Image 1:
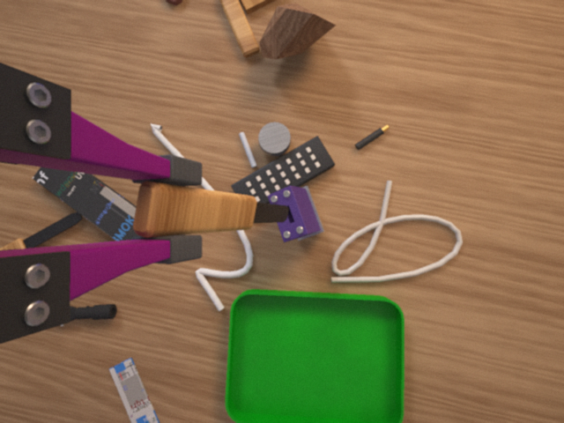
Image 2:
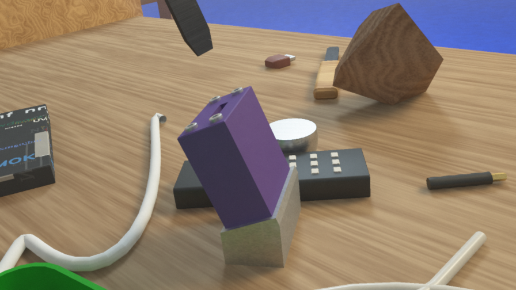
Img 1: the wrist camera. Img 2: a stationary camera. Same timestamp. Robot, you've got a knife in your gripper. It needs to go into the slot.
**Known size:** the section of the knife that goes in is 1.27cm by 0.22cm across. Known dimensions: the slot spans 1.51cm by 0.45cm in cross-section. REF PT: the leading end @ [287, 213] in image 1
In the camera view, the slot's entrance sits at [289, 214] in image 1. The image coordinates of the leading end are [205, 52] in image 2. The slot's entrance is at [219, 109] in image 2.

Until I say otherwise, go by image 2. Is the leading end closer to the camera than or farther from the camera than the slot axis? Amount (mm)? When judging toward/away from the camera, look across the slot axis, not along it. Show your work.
Image 2: leading end at [205, 52], slot at [219, 109]
Image 1: leading end at [287, 213], slot at [289, 214]
Let g be the gap along the axis, d the offset away from image 2's camera, and s the offset to the right in image 2
s ≈ 5.5 mm
In image 2 it looks 23.9 mm out along the axis: 0.98 g + 0.22 d = 23.9
In image 1 it looks -0.5 mm across the axis (down is positive): -0.75 d - 0.67 s = -0.5
Solving: g = 25.3 mm, d = -4.2 mm
=> Closer, 4.2 mm
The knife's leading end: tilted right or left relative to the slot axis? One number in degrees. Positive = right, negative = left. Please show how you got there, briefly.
Leading end at [205, 52]
10 mm back along its center line: [194, 30]
If it were straight, that would be at [194, 30]
The difference has a component of 0.3 px right
At about 2.41 px/mm, that's 0.3 / 2.41 = 0.1 mm
Its tail end leans asin(0.1 / 10) = 1° that way, so its leading end points left
=> -1
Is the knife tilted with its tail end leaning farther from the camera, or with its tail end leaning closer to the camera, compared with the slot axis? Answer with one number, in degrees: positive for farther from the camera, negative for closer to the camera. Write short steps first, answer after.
If it were straight, the knife would be seen about 84° from end-on
It's seen about 85° from end-on
Its tail end leans 85 - 84 = 1° farther from the camera, so its leading end points closer to the camera
=> 1
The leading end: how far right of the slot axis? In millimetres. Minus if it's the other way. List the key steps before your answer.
Leading end at [205, 52], slot at [219, 109]
Gap along the axis ≈ 25.4 mm
Pushed straight in, it lands at [231, 105]
Its miss has a component of 12.6 px right
Scale that way ≈ 2.28 px/mm
Offset = 12.6 / 2.28 = 5.5 mm
=> 5.5
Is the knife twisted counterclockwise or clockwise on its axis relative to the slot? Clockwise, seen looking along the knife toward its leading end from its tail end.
Clockwise
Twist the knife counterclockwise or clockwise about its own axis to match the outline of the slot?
Counterclockwise
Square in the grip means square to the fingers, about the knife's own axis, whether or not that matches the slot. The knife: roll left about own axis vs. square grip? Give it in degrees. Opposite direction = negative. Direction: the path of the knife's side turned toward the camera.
11
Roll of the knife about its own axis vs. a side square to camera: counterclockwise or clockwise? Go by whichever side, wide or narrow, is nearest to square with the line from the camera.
Counterclockwise
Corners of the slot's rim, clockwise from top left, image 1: [284, 207], [288, 205], [294, 221], [290, 223]
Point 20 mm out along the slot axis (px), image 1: [281, 214]
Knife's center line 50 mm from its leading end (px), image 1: [260, 212]
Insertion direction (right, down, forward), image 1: [0.35, -0.01, 0.94]
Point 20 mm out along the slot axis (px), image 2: [198, 68]
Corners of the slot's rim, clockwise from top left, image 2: [220, 104], [228, 101], [218, 114], [209, 117]
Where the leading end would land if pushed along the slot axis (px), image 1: [297, 213]
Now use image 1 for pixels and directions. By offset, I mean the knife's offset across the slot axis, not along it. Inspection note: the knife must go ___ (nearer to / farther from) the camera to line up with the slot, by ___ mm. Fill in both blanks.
Farther from, 7.0 mm
